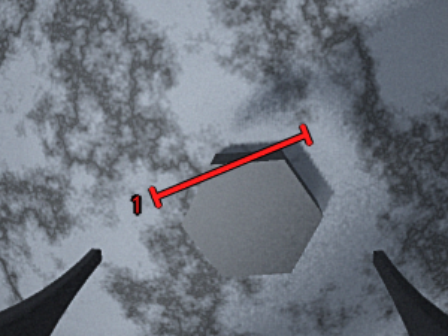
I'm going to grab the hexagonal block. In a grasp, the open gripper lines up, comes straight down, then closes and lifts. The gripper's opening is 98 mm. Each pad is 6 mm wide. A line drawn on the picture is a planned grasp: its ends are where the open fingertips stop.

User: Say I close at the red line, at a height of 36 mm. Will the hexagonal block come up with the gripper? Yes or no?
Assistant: No
